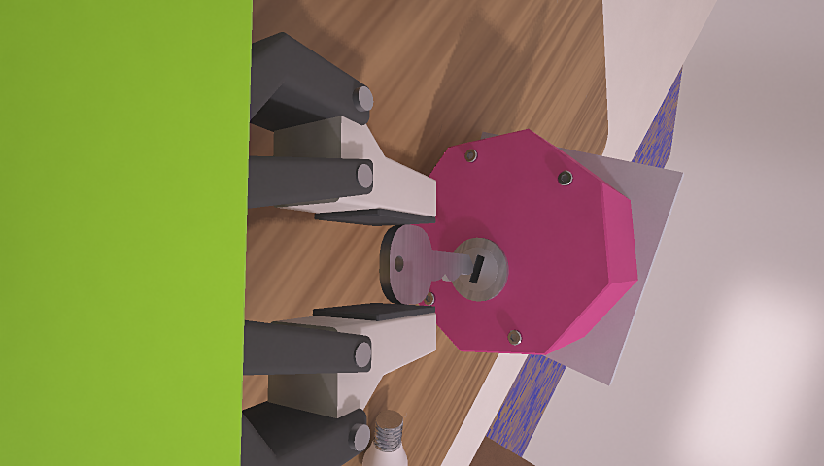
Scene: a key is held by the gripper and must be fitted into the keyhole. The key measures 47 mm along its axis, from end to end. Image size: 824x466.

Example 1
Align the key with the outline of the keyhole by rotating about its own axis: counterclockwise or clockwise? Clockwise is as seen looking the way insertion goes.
Clockwise
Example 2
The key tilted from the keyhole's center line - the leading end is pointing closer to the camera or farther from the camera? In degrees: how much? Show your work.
Leading end at (470, 268)
30 mm back along its center line: (421, 265)
If it were straight, that would be at (419, 268)
The difference has a component of 2.2 px closer to the camera
At about 3.07 px/mm, that's 2.2 / 3.07 = 0.7 mm
Its rear end leans asin(0.7 / 30) = 1° that way, so its leading end points farther from the camera
Answer: 1 deg farther
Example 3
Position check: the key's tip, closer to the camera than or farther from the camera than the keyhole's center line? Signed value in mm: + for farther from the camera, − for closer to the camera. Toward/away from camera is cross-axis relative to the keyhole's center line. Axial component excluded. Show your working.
Leading end at (470, 268), keyhole at (477, 269)
Gap along the axis ≈ 1.8 mm
Pushed straight in, it lands at (472, 268)
Its miss has a component of 4.3 px farther from the camera
Scale that way ≈ 2.75 px/mm
Offset = 4.3 / 2.75 = 1.6 mm
Answer: 1.6
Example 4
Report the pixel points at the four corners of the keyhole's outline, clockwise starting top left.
(477, 254), (484, 257), (476, 284), (469, 281)
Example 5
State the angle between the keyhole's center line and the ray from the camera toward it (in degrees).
26
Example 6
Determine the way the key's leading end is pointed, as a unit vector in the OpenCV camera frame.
[0.53, 0.09, 0.84]
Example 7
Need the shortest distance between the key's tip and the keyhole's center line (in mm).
1.6
